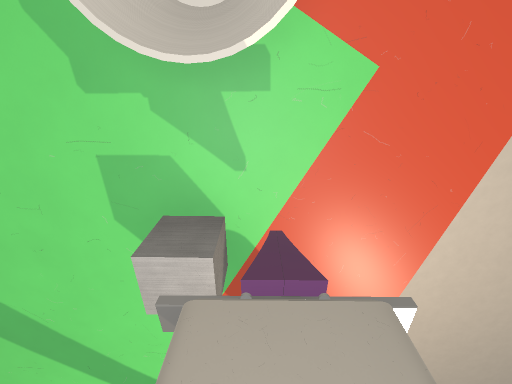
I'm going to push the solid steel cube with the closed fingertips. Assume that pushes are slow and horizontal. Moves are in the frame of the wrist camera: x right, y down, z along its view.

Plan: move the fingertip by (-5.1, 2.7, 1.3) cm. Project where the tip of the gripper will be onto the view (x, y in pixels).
(208, 267)

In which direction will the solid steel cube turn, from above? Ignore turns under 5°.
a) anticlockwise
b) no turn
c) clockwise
b

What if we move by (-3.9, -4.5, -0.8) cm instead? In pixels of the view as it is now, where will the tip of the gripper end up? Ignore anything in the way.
(220, 172)
